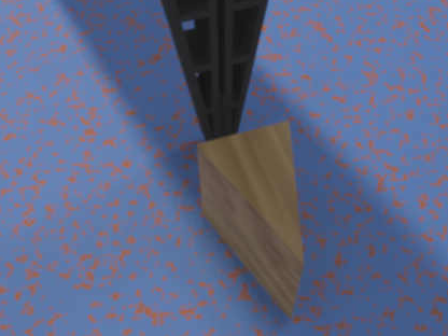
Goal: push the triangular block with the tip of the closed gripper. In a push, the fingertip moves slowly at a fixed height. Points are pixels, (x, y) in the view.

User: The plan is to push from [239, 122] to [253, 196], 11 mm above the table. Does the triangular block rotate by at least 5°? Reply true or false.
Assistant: false
